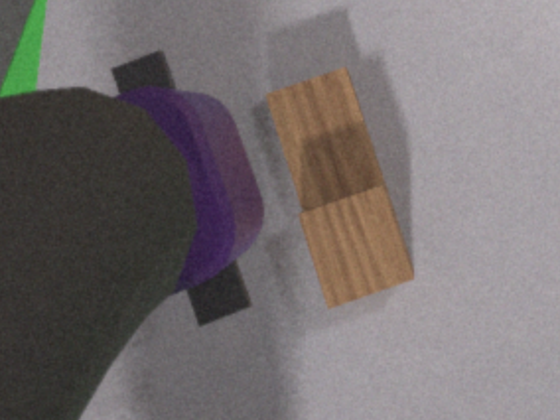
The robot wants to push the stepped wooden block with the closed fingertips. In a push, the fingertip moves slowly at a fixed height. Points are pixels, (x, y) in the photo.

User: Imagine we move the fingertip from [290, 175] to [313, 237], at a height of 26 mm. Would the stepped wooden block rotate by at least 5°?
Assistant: Yes
